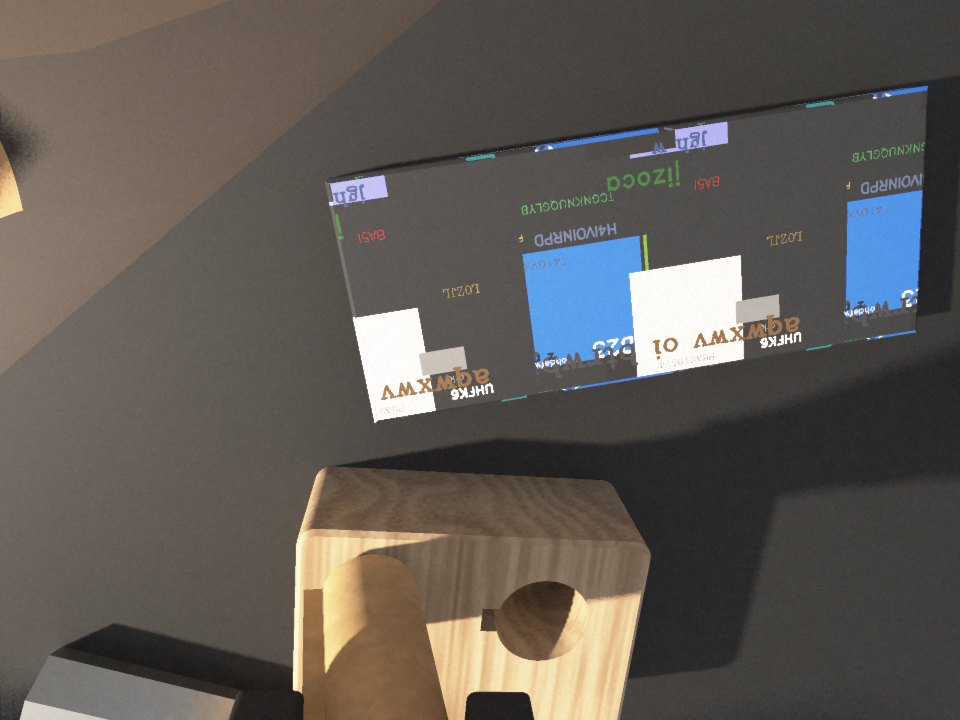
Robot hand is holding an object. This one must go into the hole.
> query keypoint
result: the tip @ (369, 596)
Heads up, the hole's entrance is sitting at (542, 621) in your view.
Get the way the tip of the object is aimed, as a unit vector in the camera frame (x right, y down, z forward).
[-0.22, -0.31, 0.93]
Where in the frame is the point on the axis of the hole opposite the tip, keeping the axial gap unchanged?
(544, 626)
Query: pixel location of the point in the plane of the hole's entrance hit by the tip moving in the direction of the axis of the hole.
(369, 591)
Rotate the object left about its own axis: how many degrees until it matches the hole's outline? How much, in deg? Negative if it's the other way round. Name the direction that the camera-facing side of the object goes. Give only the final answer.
-1
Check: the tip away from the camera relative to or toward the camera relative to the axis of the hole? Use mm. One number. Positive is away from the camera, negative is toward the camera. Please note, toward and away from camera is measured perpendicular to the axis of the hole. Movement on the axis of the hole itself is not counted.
-8.7
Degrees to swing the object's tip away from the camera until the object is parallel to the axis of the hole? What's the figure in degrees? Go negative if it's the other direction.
1
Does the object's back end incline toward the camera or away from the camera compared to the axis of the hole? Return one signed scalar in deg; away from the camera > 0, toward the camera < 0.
1
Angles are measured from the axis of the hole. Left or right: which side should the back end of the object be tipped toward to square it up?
Left
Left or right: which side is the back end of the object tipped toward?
Right
